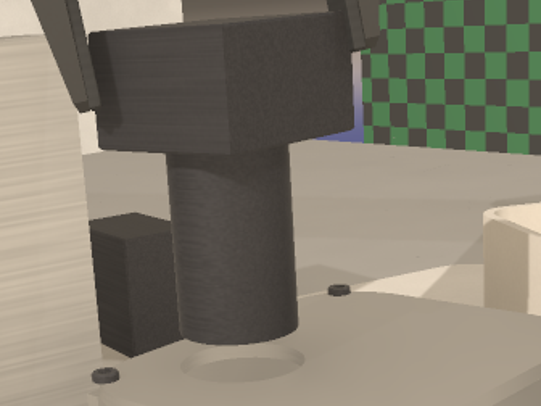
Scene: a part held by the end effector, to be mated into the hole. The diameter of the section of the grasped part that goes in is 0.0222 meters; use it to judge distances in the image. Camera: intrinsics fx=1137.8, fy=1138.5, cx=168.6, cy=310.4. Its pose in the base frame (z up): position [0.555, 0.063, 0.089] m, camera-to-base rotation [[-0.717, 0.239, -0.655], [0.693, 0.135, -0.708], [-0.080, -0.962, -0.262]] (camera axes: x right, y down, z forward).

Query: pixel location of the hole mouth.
(242,361)

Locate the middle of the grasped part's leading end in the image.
(239,327)

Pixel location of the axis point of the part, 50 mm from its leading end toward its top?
(220,55)

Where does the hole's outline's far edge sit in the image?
(241,343)

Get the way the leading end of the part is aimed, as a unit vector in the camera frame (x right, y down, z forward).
[0.08, 0.96, 0.26]

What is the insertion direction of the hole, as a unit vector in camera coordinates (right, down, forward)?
[0.08, 0.96, 0.26]

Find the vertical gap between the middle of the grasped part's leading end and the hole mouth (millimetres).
6.7 mm

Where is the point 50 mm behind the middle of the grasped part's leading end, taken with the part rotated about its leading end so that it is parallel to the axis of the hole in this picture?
(220,55)

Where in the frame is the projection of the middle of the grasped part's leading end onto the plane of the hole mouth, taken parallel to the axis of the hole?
(241,361)

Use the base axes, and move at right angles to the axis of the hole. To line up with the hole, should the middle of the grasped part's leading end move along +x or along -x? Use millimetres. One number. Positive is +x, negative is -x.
0.0

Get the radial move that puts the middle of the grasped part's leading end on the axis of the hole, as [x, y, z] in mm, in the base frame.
[0.0, 0.3, 0.0]

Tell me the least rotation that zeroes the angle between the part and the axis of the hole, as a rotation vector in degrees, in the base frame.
[0, 0, 0]

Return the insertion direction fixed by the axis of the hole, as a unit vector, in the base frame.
[0.00, 0.00, -1.00]

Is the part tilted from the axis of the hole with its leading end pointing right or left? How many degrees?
0°
